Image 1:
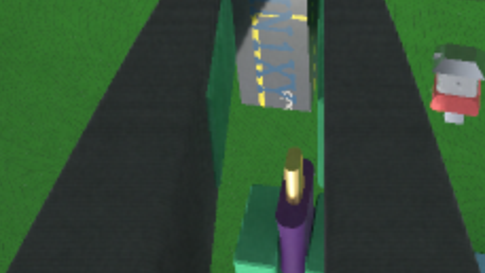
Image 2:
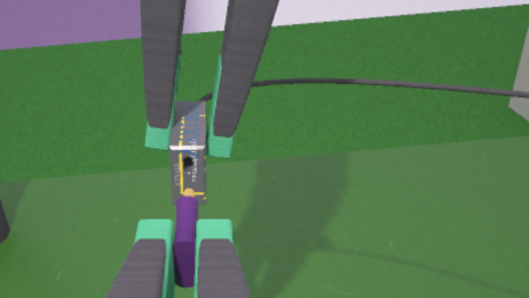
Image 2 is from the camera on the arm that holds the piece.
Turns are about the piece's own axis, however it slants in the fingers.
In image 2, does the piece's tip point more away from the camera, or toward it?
Away
